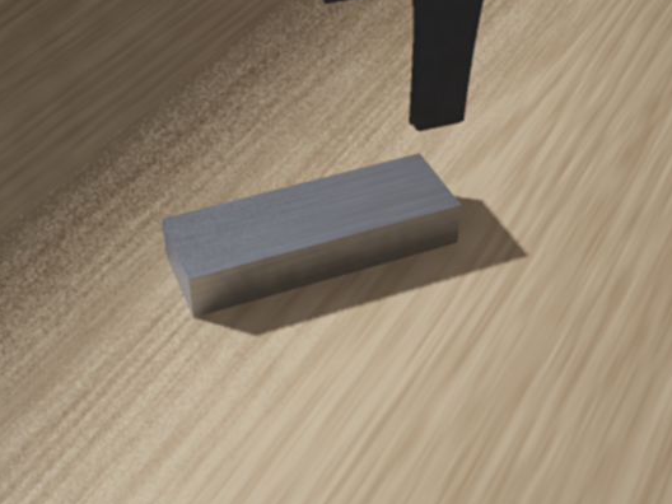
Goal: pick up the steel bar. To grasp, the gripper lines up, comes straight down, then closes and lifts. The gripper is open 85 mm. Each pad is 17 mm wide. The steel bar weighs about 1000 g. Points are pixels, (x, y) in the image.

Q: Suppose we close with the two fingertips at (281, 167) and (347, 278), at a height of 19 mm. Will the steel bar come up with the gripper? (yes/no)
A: yes
